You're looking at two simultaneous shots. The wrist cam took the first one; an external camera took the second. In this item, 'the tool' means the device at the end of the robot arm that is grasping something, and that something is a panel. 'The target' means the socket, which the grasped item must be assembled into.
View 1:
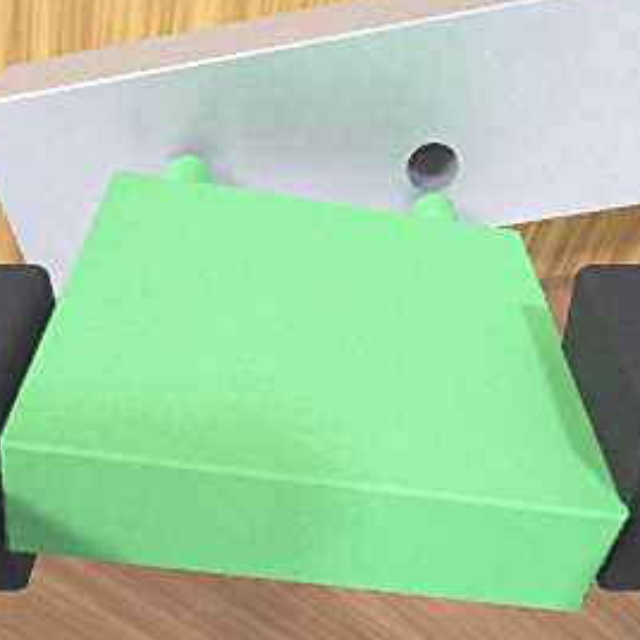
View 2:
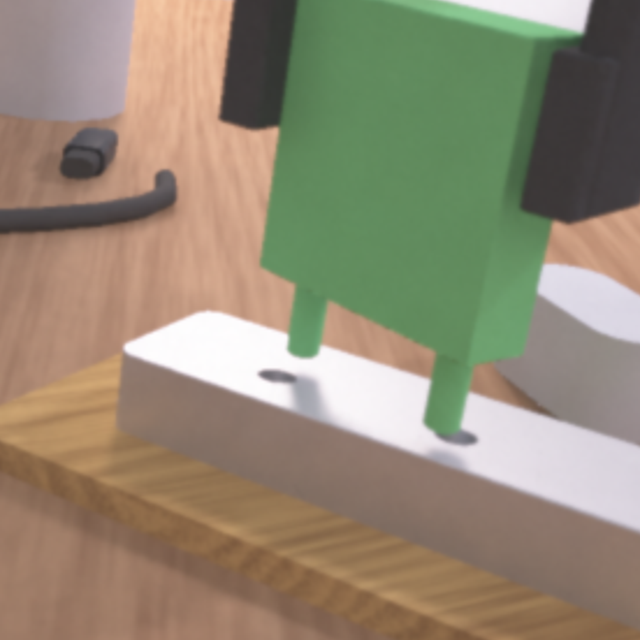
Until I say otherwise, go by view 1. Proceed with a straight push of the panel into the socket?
No. Twist the panel 20° counterclockwise, as seen from its back end. Move the panel 1 mm farther from the camera. Then guide it straight in.

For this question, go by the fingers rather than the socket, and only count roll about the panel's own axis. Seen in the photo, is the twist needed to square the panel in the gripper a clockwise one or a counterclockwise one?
It's a counterclockwise twist.

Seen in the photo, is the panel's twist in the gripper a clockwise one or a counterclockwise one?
It's a clockwise twist.

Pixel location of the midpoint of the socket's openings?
(312, 188)

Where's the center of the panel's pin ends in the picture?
(312, 193)

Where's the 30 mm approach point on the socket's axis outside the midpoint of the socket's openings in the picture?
(312, 296)

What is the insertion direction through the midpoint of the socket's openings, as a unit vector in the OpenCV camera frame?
[0.00, -0.61, 0.80]

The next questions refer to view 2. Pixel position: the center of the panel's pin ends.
(367, 389)

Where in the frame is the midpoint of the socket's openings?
(363, 405)

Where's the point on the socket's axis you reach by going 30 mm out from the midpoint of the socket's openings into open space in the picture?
(392, 242)

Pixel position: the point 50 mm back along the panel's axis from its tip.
(419, 106)

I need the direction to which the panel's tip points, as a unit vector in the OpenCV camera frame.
[-0.06, 0.90, 0.43]

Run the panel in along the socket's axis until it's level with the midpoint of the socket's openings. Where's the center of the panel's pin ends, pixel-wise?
(365, 404)

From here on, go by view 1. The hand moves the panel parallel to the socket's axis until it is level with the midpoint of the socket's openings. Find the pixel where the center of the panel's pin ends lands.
(312, 185)
